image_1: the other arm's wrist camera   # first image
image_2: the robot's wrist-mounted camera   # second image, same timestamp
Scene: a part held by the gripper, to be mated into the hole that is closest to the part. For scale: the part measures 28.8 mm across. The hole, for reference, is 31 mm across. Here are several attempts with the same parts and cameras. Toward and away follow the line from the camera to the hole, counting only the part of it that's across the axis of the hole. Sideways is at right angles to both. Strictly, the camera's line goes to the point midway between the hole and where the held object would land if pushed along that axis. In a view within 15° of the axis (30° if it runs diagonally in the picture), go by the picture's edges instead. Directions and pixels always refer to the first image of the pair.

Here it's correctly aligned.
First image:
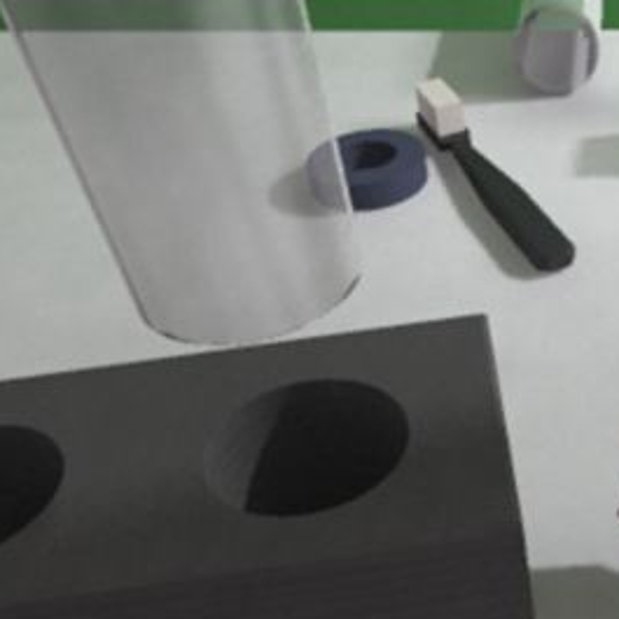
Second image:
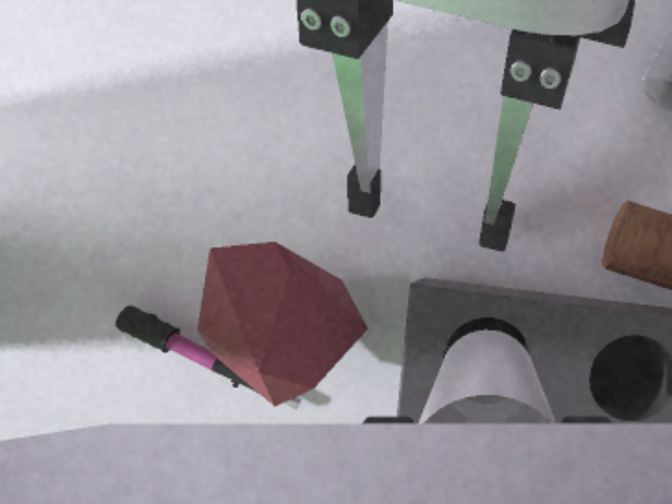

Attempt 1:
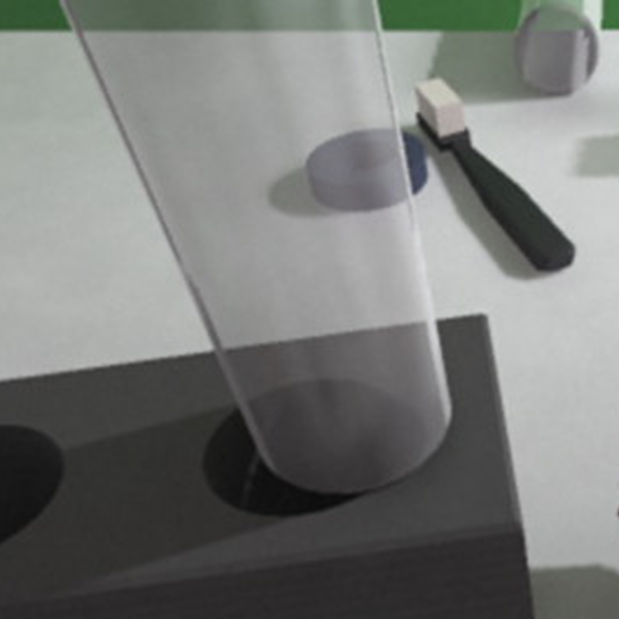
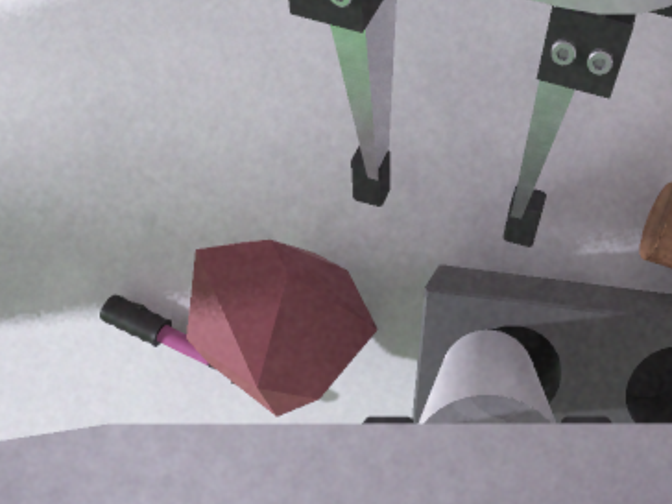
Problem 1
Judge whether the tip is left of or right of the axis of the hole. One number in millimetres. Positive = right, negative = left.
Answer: +7.6

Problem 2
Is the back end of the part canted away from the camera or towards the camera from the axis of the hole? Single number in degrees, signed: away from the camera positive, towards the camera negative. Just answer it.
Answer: -6

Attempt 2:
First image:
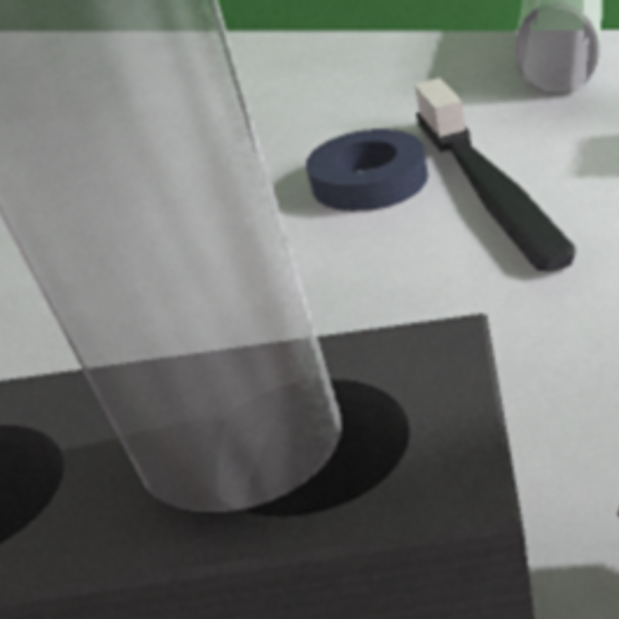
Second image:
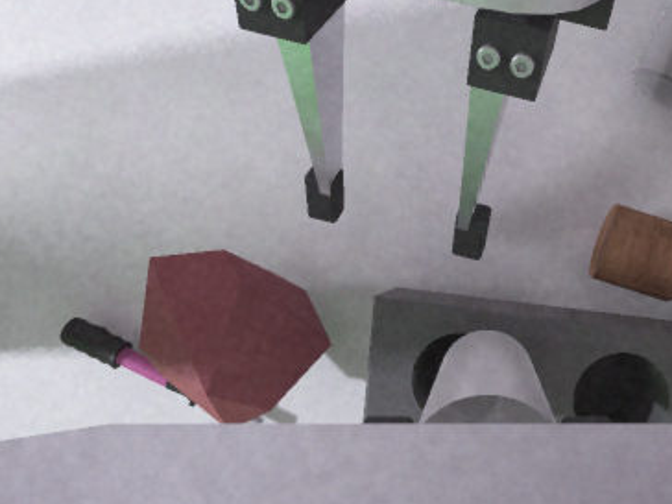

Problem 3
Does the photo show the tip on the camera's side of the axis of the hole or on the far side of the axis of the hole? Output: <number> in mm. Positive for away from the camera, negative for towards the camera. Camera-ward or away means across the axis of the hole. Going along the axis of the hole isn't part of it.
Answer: -1.4

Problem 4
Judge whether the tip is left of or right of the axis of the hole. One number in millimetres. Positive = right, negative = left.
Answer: -8.7

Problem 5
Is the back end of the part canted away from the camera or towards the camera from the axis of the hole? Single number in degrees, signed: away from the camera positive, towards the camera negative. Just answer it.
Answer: 0

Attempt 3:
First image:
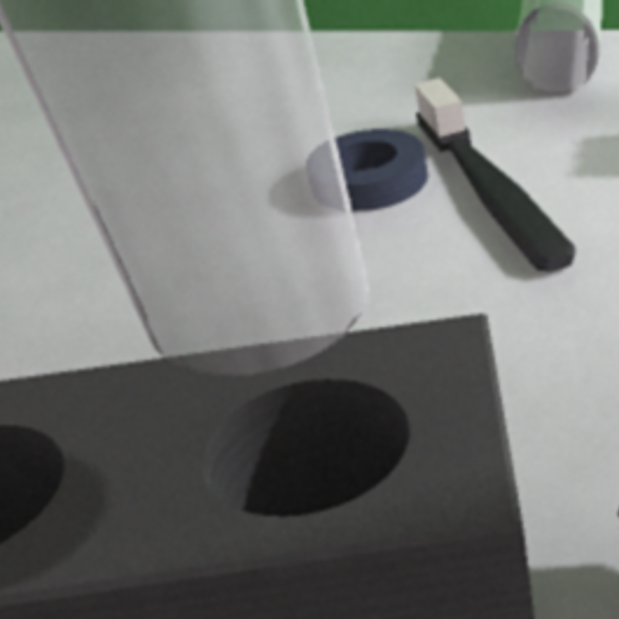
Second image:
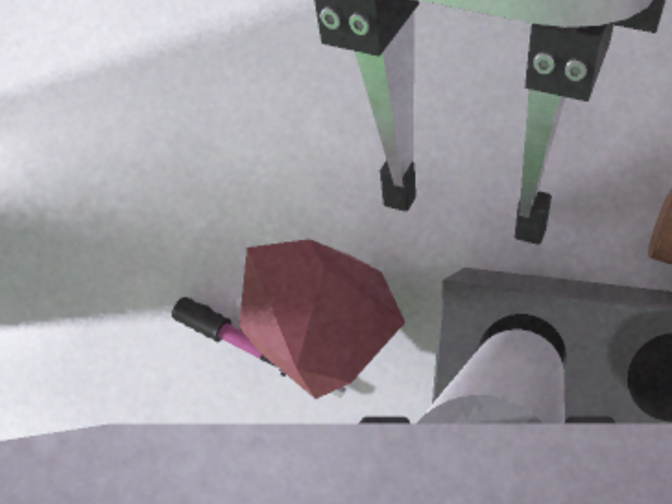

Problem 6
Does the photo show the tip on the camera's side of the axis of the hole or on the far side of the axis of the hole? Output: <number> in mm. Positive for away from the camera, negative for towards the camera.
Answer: +0.3

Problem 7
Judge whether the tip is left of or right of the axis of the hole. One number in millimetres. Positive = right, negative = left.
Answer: -0.1

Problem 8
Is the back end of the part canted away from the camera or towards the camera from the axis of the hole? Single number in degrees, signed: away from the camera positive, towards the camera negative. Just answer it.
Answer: -3
